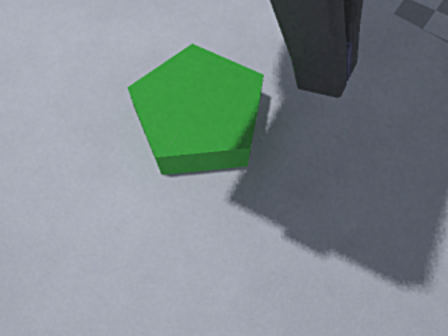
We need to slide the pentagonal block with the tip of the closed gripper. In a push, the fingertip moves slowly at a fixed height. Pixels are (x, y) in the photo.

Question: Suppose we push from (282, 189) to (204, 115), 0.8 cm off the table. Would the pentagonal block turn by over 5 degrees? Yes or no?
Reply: No
